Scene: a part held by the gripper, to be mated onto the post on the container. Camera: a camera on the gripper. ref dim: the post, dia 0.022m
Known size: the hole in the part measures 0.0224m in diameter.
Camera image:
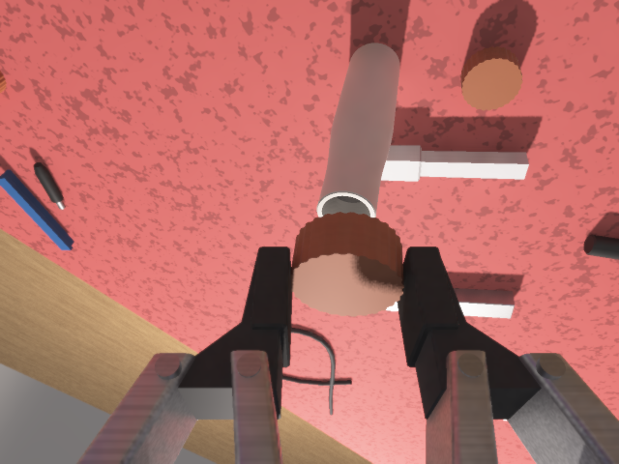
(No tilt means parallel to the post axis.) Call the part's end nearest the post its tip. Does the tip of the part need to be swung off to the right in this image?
Yes.

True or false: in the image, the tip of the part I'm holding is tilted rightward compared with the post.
False

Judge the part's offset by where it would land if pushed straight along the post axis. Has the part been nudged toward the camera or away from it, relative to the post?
Toward it

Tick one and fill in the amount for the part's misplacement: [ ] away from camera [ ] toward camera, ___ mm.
Toward camera, 25.3 mm

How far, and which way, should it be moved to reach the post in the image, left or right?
2.5 mm left
